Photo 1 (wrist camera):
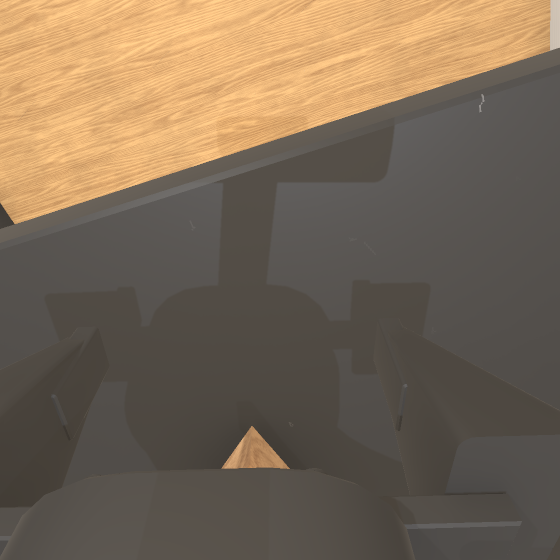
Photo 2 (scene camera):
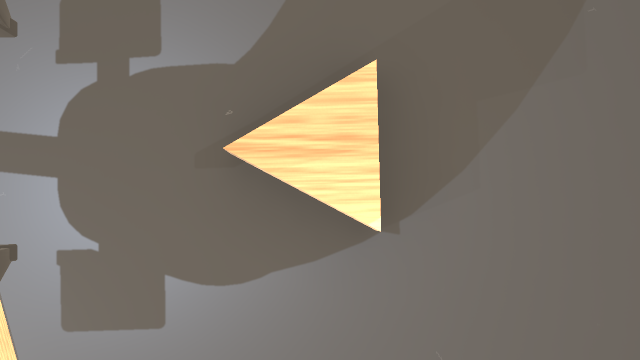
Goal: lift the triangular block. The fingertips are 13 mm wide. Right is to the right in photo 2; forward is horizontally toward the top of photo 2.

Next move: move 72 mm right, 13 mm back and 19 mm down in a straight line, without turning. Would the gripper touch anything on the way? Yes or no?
No
